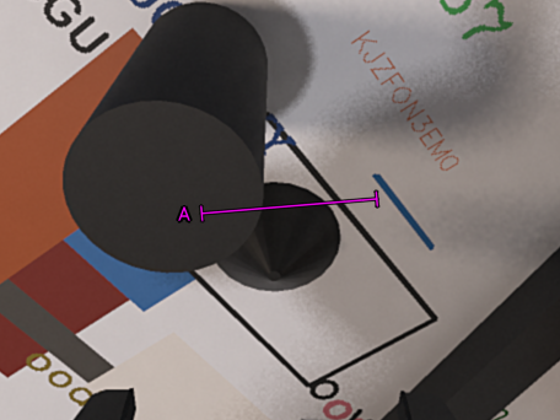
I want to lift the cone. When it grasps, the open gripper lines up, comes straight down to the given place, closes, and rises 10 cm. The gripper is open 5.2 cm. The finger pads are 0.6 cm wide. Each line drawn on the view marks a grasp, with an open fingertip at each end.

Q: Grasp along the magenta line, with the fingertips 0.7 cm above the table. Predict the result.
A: The fingers miss it, and close on air.
